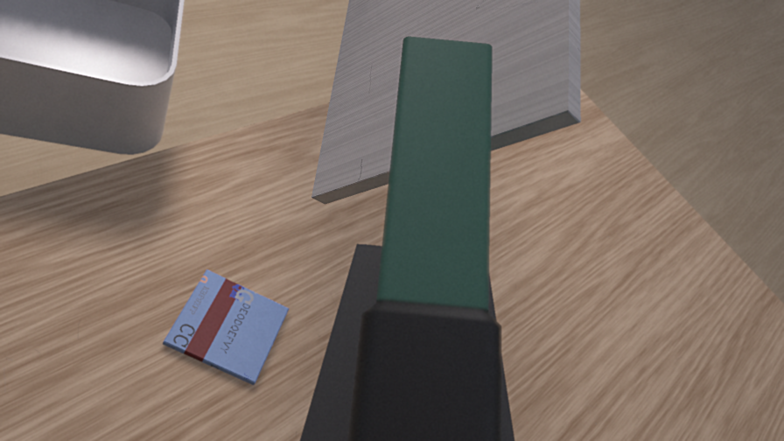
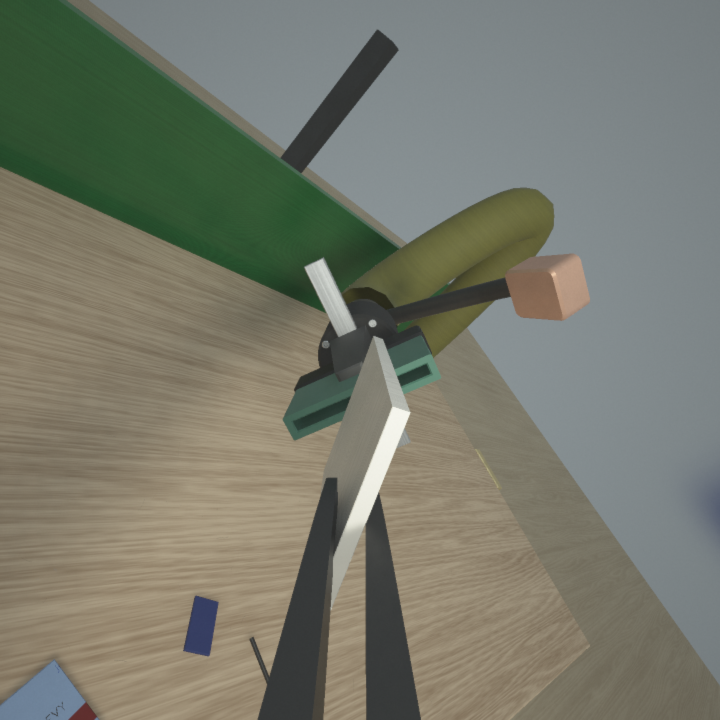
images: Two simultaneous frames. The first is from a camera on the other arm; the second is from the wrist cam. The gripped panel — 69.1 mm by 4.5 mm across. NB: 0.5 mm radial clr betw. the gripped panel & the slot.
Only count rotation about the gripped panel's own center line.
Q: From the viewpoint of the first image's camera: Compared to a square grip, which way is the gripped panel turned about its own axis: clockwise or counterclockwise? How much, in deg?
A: counterclockwise, 20°

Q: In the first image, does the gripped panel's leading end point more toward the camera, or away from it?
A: toward

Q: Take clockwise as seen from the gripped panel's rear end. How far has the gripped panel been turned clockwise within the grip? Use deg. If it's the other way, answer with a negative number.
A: 20
